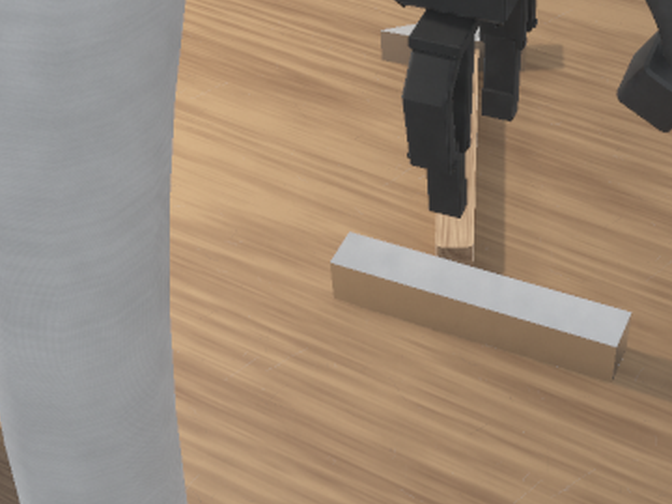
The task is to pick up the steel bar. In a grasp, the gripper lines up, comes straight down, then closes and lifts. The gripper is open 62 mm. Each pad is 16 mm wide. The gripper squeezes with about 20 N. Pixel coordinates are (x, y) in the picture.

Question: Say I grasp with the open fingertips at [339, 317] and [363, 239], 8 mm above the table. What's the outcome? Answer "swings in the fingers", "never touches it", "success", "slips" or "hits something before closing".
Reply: swings in the fingers
